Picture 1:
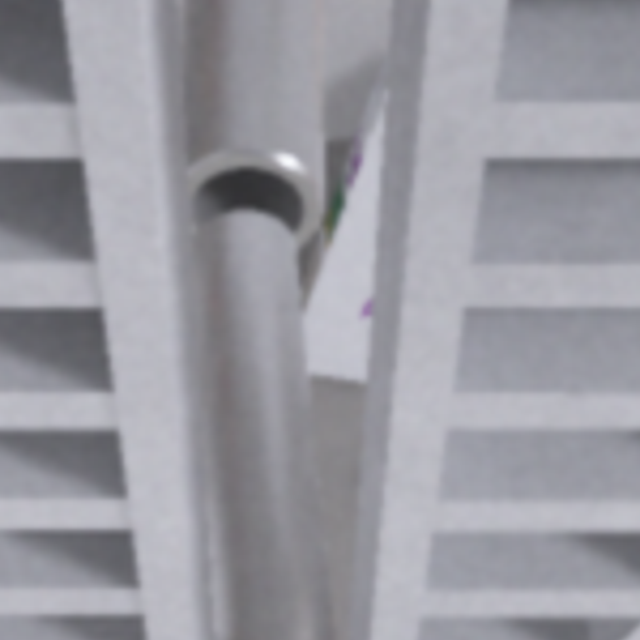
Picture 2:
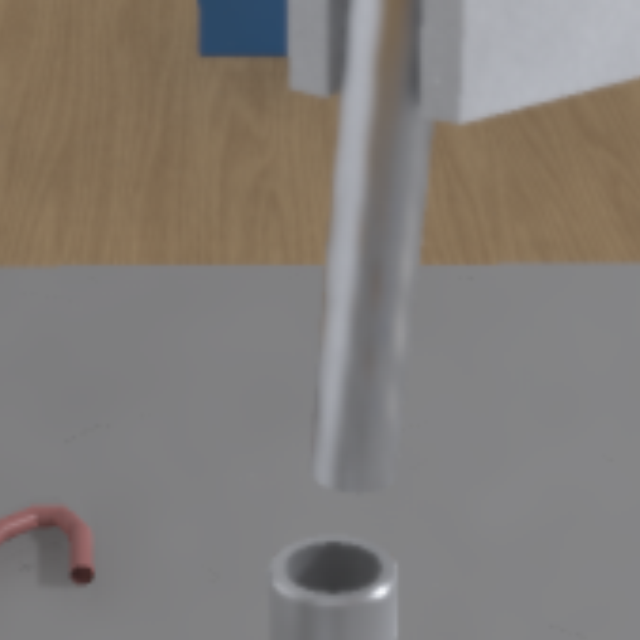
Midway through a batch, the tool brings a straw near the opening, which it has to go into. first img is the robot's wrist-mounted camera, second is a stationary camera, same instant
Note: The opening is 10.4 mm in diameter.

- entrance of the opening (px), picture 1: (247, 210)
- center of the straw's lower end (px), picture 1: (241, 251)
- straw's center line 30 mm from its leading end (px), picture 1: (264, 540)
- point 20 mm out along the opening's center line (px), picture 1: (244, 383)
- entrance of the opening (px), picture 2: (333, 567)
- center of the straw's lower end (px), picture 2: (353, 470)
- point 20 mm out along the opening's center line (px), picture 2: (334, 398)
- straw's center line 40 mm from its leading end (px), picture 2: (386, 110)
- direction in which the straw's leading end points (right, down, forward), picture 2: [-0.12, 0.85, 0.51]
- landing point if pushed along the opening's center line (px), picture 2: (351, 547)
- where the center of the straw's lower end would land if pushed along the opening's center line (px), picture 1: (242, 171)

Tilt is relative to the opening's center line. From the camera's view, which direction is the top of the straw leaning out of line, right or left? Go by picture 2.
Right

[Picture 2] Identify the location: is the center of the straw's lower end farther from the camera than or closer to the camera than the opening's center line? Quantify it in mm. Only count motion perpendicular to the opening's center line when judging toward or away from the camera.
farther, 4.2 mm

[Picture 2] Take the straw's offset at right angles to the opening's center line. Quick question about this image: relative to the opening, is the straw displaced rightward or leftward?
It's displaced rightward.

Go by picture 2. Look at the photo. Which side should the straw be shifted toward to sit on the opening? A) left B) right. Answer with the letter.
A

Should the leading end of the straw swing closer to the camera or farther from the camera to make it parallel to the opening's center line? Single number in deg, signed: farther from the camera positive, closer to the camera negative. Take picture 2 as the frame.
-2

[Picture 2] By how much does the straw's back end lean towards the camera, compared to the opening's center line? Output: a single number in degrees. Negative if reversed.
2

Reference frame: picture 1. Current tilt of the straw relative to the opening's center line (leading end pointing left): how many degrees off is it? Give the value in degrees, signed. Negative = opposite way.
4

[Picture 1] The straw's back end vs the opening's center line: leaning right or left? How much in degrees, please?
right, 4°
